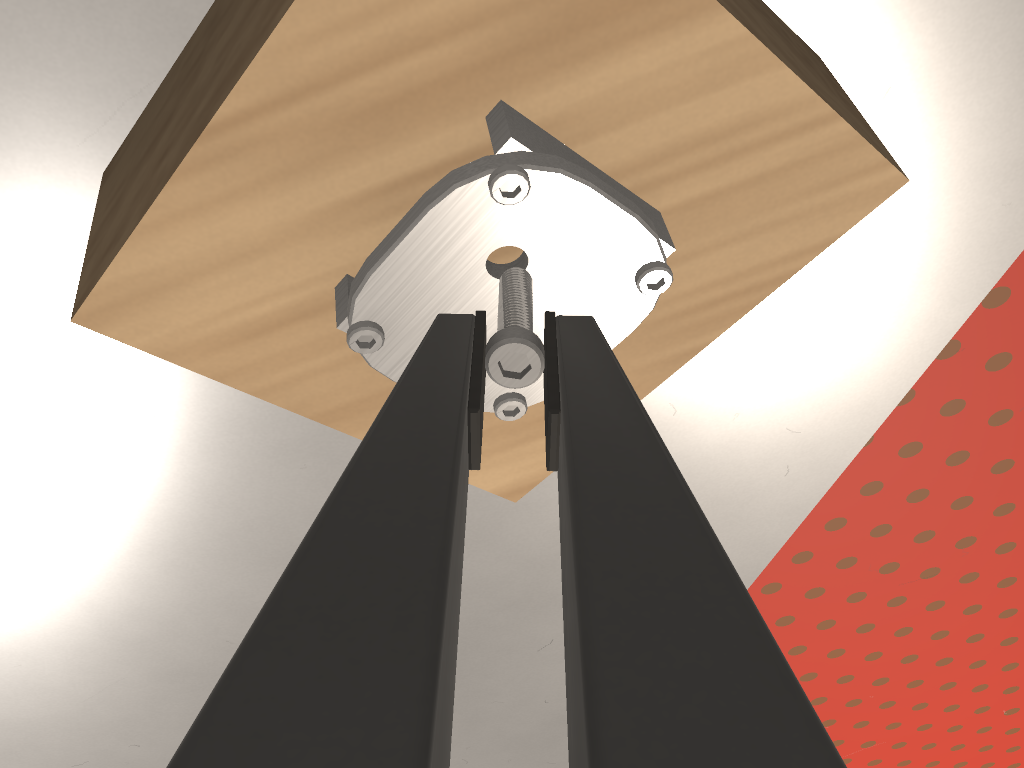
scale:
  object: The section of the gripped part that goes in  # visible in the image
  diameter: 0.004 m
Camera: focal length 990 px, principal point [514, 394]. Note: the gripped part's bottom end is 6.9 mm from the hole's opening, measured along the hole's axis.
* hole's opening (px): [507, 263]
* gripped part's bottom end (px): [515, 281]
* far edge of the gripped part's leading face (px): [518, 295]
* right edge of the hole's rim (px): [528, 258]
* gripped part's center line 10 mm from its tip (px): [515, 322]
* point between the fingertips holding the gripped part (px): [515, 338]
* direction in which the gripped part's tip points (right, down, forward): [0.01, -0.55, 0.83]
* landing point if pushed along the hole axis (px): [507, 245]
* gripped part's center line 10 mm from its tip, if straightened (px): [529, 339]
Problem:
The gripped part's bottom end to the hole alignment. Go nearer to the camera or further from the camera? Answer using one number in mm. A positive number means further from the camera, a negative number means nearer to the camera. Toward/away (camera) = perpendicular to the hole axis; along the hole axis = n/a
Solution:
2.8
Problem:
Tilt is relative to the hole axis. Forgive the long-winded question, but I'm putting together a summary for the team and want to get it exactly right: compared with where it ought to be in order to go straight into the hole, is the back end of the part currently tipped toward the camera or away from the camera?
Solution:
Toward
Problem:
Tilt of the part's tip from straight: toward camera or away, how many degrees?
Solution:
Away, 15°
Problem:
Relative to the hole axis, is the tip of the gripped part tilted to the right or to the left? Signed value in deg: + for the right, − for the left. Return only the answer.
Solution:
6
